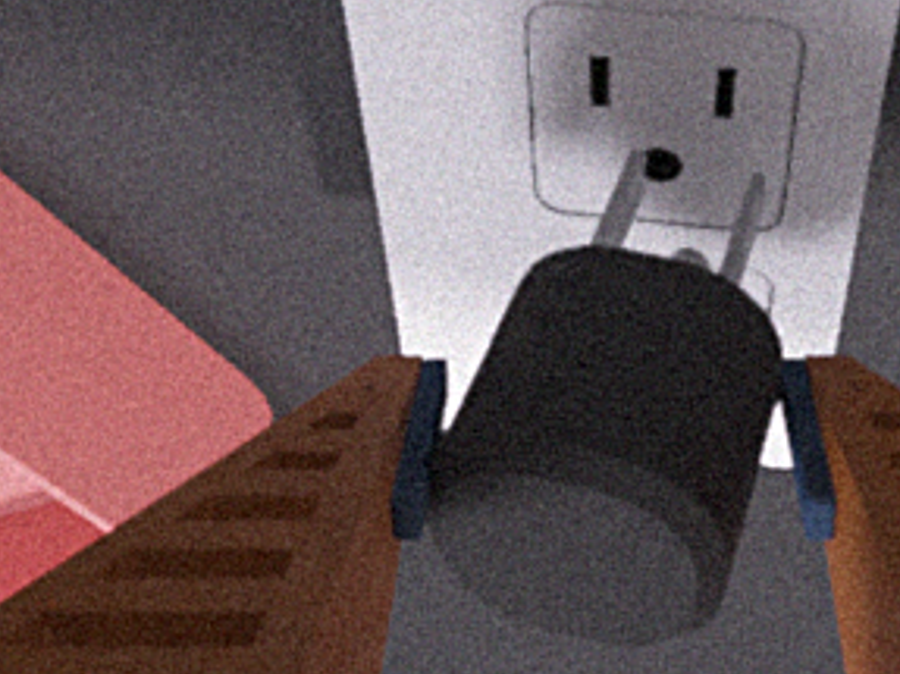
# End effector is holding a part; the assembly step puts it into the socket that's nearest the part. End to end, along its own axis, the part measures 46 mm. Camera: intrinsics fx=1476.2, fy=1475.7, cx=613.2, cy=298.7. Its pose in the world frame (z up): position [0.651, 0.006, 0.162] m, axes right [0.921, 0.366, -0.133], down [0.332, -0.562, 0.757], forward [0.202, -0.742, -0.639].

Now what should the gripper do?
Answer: Tilt the part's back end 9 deg right and 5 deg away from the camera, pivoting on its tip. Move the part 5.0 mm left and 8.6 mm towards the camera. Then guide it straight in.
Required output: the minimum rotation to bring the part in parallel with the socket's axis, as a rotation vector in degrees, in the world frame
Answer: [2, 10, 0]
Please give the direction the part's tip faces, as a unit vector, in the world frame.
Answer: [0.17, -0.04, -0.98]
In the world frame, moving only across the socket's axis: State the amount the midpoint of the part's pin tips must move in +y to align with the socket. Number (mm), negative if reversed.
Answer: 6.7
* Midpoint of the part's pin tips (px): [694, 220]
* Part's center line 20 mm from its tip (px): [645, 350]
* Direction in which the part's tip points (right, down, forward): [0.27, -0.66, 0.70]
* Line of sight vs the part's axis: 42 deg
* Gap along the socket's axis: 4.6 mm
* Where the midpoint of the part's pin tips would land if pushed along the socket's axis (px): [698, 189]
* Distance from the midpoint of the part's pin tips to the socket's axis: 10.0 mm
